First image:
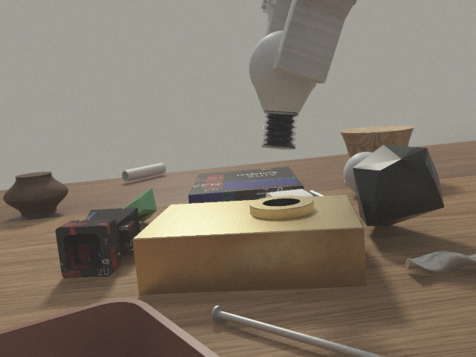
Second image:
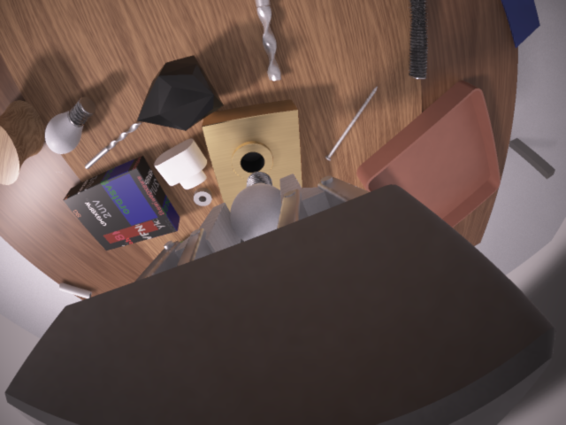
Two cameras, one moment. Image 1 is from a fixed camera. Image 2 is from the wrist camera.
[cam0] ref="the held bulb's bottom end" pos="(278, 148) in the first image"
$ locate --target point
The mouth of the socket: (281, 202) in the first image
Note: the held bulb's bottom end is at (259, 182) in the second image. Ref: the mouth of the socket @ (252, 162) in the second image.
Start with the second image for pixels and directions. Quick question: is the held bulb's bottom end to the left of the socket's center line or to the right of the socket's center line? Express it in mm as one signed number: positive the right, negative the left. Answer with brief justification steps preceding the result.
Leading end at (259, 182), socket at (252, 162)
Gap along the axis ≈ 26.5 mm
Pushed straight in, it lands at (255, 161)
Its miss has a component of 3.5 px to the right
Scale that way ≈ 1.36 px/mm
Offset = 3.5 / 1.36 = 2.6 mm
=> 2.6
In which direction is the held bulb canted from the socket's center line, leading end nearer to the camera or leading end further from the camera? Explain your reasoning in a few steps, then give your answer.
If it were straight, the held bulb would be seen about 36° from end-on
It's seen about 28° from end-on
Its back end leans 36 - 28 = 8° nearer to the camera, so its leading end points further from the camera
=> Further
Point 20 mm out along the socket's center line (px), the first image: (278, 161)
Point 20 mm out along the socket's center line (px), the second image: (254, 177)
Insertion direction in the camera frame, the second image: [-0.16, -0.66, 0.73]
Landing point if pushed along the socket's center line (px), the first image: (282, 203)
